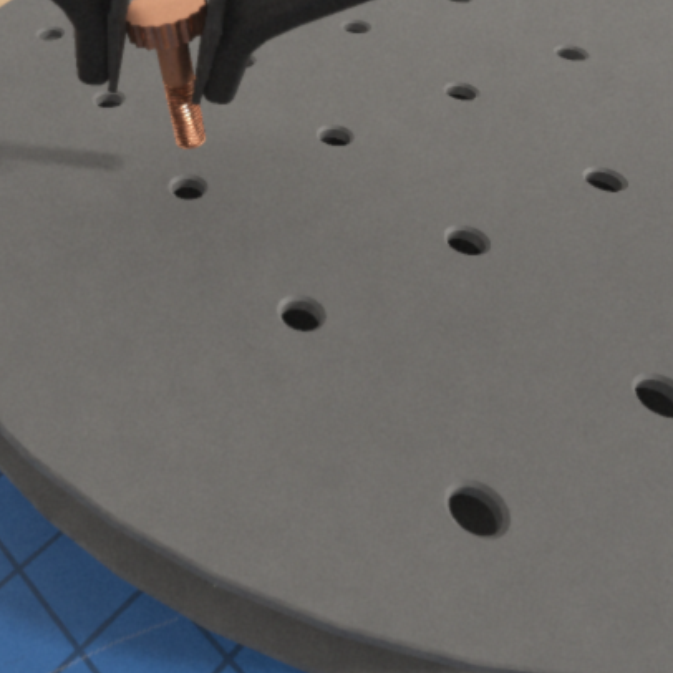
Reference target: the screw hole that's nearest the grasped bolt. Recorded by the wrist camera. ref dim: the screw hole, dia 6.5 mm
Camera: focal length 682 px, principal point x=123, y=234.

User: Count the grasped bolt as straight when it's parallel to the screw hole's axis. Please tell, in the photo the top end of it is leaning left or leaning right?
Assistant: left

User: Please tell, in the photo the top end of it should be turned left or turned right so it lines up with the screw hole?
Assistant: right

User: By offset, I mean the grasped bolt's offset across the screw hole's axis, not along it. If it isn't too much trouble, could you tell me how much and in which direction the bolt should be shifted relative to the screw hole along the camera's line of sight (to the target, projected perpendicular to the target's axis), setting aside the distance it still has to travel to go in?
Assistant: 5 mm toward the camera

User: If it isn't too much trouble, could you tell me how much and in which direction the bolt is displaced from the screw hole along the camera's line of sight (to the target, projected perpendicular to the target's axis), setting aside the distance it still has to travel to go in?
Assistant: 5 mm away from the camera

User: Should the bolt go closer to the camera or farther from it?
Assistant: Closer
